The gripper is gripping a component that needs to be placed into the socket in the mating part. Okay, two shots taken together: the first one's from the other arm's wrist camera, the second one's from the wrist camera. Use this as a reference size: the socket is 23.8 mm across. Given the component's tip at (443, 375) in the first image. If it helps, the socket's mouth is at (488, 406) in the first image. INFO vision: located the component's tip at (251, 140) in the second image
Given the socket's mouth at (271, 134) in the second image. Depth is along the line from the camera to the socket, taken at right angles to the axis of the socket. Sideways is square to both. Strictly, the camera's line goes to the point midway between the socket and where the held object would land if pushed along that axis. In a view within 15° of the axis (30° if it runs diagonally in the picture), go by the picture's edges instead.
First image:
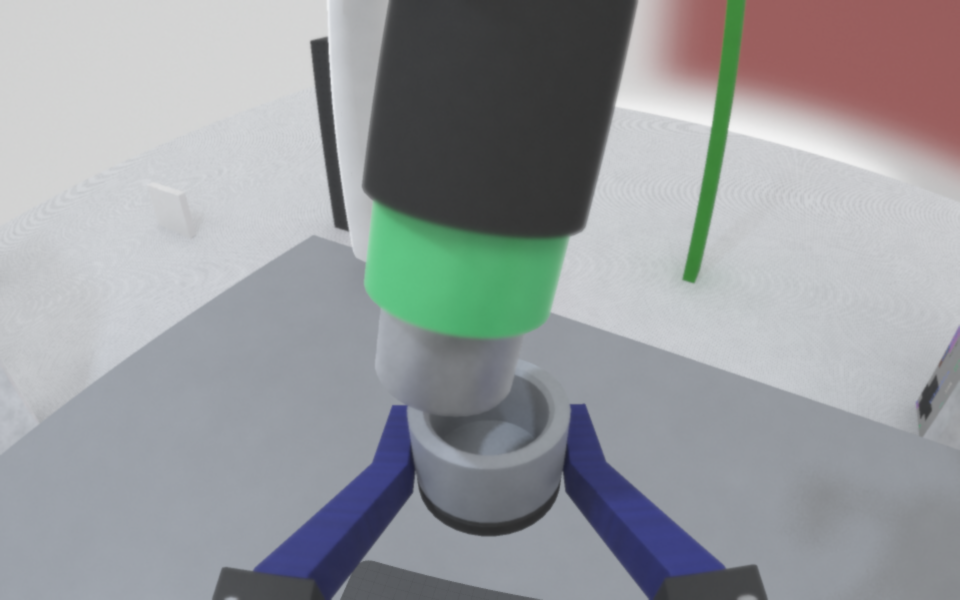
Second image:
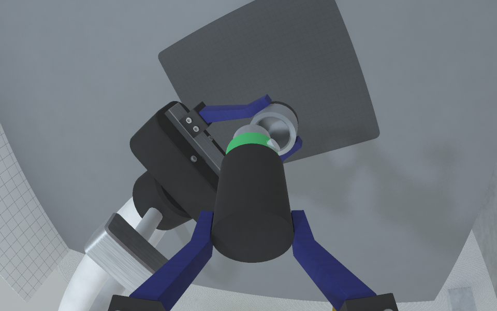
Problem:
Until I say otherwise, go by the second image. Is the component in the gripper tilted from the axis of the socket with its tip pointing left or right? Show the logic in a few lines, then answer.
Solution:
Tip at (251, 140)
50 mm back along its center line: (252, 194)
If it were straight, that would be at (227, 187)
The difference has a component of 25.2 px right
At about 2.15 px/mm, that's 25.2 / 2.15 = 11.7 mm
Its tail end leans asin(11.7 / 50) = 14° that way, so its tip points left
Answer: Left
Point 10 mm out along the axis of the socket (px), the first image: (488, 366)
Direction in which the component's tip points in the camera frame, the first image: [-0.18, 0.89, 0.42]
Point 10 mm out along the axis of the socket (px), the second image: (269, 141)
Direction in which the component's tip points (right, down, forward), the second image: [0.01, -0.55, 0.83]
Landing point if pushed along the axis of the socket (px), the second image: (256, 131)
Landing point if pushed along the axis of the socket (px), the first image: (447, 431)
